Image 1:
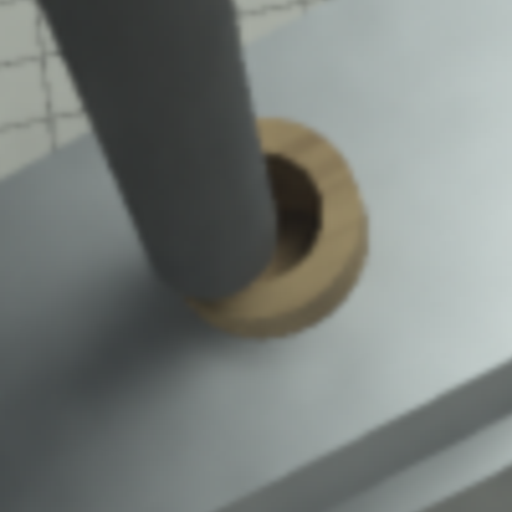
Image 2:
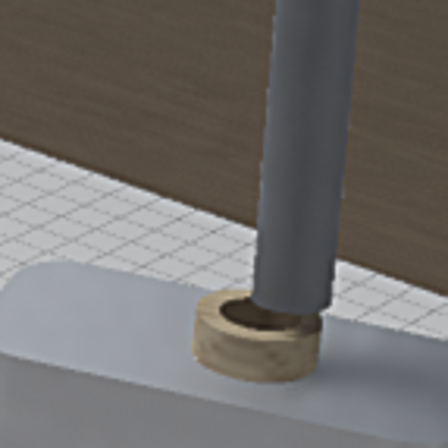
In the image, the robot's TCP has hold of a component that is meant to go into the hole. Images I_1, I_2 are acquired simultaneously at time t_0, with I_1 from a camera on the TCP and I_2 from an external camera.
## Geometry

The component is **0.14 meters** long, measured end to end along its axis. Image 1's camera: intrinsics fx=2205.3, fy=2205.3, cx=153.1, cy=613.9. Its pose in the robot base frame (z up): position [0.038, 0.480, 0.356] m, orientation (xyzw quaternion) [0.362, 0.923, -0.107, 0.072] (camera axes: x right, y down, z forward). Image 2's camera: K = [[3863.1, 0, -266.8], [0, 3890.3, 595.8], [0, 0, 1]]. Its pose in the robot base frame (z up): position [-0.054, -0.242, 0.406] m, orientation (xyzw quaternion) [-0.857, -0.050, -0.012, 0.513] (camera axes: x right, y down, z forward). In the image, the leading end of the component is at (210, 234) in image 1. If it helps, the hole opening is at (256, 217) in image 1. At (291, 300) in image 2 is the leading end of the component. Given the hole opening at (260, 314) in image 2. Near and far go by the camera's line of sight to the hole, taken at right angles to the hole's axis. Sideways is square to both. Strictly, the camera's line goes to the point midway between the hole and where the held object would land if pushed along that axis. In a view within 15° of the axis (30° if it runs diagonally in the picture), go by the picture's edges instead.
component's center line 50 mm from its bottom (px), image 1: (158, 67)
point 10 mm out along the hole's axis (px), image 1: (240, 186)
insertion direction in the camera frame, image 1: [0.21, 0.15, 0.97]
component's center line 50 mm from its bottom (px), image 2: (316, 24)
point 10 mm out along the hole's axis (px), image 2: (267, 262)
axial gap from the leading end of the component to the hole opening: 4 mm
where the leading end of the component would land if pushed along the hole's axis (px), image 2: (288, 319)
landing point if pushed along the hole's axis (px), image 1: (216, 244)
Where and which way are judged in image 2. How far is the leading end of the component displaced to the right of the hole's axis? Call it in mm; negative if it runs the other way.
5
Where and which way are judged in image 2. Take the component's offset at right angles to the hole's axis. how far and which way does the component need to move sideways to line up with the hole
5 mm left
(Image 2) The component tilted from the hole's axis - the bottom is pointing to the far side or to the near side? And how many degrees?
near side, 5.0°
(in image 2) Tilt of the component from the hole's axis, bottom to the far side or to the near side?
near side
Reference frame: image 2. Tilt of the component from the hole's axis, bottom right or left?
right
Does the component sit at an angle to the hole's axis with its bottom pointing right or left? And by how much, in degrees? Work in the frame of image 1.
left, 4.0°
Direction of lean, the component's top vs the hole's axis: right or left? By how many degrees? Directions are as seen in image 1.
right, 4.0°
